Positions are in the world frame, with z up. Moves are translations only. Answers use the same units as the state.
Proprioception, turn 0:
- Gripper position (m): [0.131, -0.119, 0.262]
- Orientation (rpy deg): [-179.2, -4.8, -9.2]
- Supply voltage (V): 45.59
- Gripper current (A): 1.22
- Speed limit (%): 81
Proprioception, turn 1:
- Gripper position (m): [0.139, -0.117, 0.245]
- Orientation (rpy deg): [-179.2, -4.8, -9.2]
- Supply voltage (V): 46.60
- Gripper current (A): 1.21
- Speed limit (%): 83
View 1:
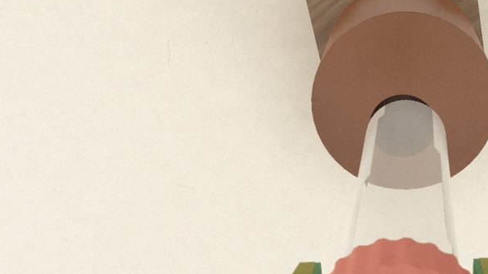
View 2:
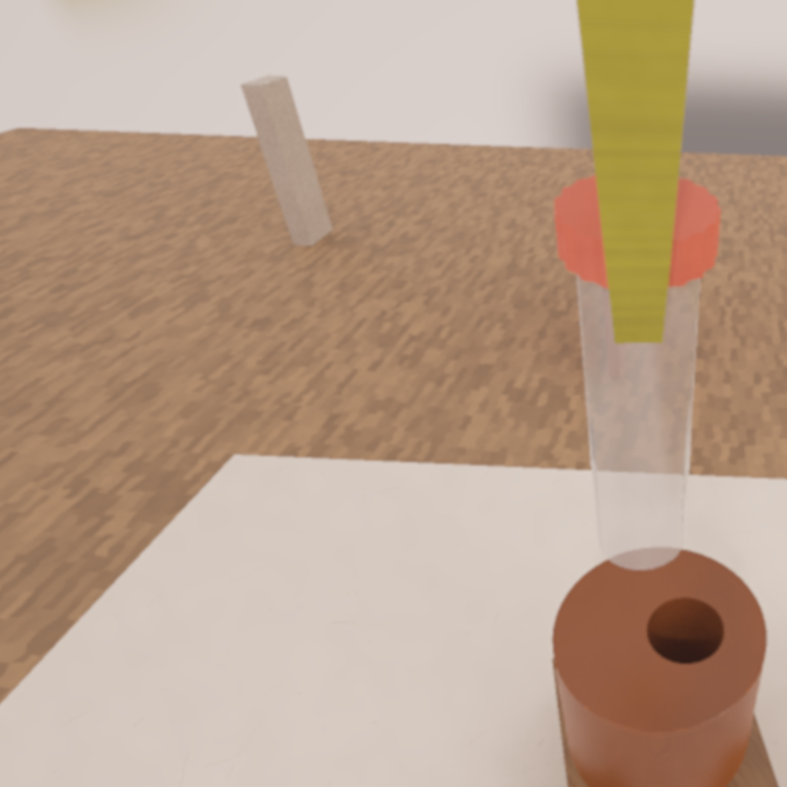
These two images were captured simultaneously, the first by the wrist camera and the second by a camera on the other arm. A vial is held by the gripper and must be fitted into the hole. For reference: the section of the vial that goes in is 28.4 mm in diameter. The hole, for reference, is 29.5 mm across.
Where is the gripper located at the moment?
[0.139, -0.117, 0.245]
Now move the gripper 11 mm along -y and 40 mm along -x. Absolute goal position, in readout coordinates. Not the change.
[0.099, -0.128, 0.245]
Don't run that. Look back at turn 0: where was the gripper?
[0.131, -0.119, 0.262]
